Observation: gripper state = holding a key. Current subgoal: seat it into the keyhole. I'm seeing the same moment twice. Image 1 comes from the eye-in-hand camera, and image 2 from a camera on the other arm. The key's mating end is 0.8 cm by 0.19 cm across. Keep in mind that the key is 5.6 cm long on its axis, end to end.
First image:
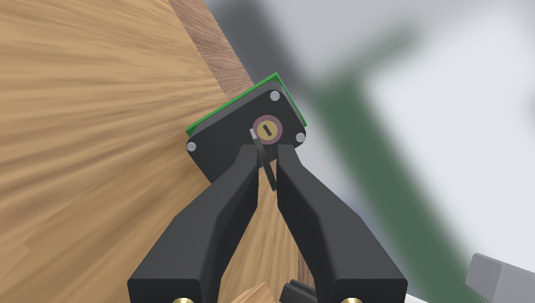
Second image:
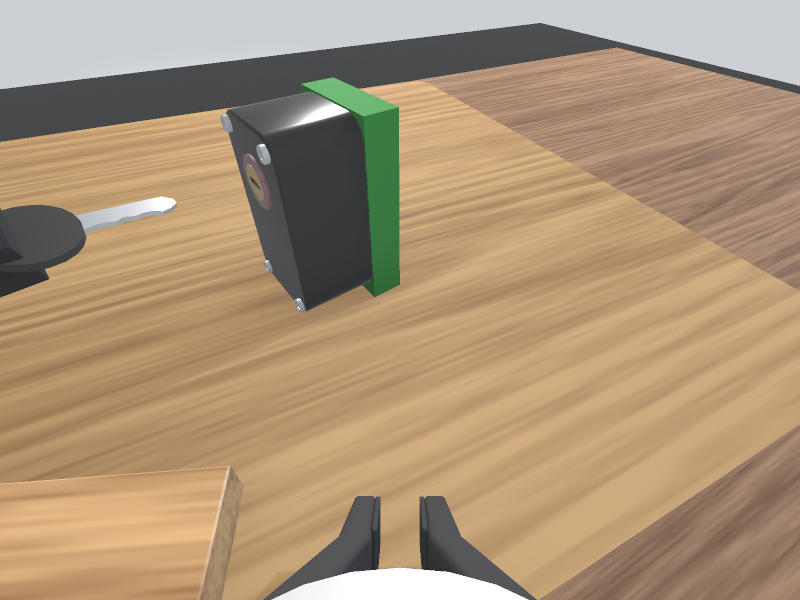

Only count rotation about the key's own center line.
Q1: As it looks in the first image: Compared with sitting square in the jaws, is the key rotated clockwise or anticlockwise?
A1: anticlockwise
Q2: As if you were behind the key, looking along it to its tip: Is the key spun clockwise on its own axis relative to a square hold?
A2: no
